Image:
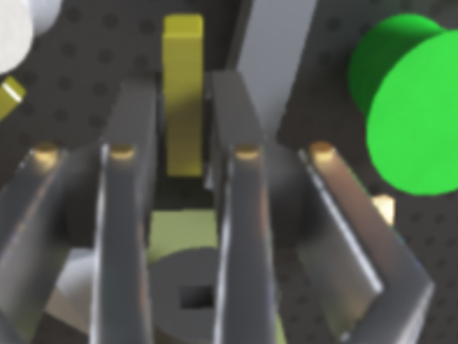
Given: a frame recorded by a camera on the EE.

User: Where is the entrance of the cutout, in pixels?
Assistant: [196, 296]

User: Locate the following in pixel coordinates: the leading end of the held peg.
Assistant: [184, 165]

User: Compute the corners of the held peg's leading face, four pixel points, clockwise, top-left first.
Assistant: [170, 155], [198, 155], [198, 175], [170, 175]

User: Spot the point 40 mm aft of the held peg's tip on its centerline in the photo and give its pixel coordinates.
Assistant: [182, 56]

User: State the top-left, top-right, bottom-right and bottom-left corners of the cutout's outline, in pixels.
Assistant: [179, 286], [212, 285], [214, 308], [180, 309]

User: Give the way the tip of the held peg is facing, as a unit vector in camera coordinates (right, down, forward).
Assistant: [0.01, 0.83, 0.56]

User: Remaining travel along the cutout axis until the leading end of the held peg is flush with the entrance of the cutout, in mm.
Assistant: 45.1 mm

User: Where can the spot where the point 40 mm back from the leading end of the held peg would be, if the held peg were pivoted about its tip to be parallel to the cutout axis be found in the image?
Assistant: [184, 39]

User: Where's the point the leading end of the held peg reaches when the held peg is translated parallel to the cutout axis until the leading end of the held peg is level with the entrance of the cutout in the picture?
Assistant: [184, 275]

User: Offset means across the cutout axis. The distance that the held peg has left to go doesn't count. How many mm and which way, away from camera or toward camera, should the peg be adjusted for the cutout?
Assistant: 10.6 mm toward the camera.

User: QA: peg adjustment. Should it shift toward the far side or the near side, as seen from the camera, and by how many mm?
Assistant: Near side, 10.6 mm

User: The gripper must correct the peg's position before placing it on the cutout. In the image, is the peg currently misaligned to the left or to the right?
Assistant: To the left

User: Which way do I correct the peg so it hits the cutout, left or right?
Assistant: right

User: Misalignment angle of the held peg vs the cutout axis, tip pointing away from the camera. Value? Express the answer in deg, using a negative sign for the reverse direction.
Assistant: +15

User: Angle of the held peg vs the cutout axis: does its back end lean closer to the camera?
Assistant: yes
